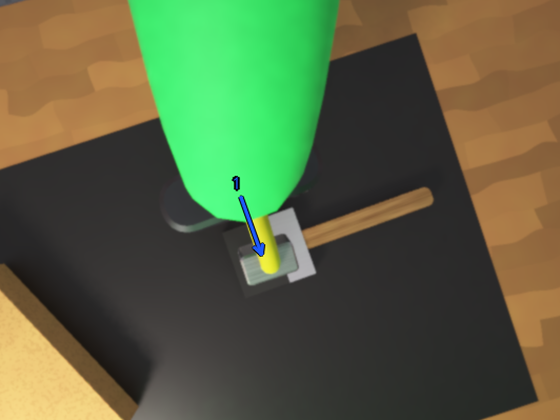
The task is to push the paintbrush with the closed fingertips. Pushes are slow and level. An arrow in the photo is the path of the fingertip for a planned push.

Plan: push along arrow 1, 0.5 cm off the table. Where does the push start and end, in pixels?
From (241, 197) to (261, 254)

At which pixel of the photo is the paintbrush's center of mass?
(303, 240)

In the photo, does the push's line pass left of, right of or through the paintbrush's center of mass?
Left of it

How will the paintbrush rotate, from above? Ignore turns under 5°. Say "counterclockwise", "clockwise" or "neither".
counterclockwise
